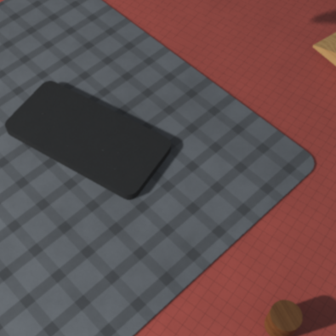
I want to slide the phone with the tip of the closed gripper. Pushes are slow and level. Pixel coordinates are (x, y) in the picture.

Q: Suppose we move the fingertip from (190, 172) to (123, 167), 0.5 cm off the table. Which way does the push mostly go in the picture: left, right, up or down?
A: left

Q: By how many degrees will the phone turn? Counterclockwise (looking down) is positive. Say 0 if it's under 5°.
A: -8
